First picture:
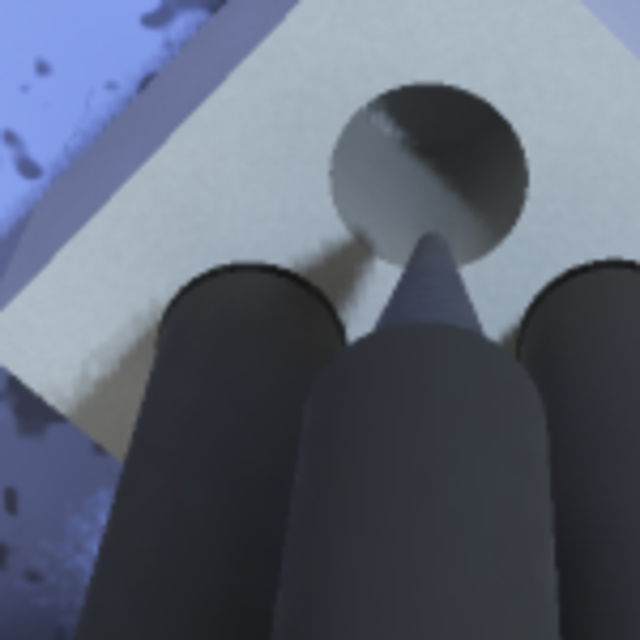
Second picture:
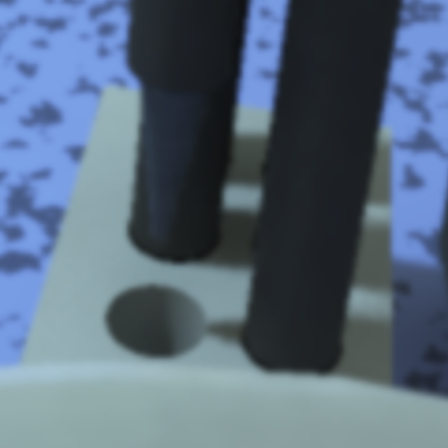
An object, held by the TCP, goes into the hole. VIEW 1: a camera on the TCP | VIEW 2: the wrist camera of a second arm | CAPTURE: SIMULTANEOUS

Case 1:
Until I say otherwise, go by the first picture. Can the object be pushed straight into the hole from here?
Yes. It's lined up and straight, so push it straight in.
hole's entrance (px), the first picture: [429, 179]
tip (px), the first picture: [432, 246]
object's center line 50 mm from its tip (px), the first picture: [418, 590]
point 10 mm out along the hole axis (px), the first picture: [426, 225]
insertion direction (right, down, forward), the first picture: [-0.01, -0.47, 0.88]
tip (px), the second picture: [160, 238]
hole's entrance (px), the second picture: [156, 320]
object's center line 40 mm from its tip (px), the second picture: [184, 6]
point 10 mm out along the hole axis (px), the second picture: [161, 269]
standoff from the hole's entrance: 16 mm
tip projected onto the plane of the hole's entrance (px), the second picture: [151, 319]
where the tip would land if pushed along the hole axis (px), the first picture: [435, 172]
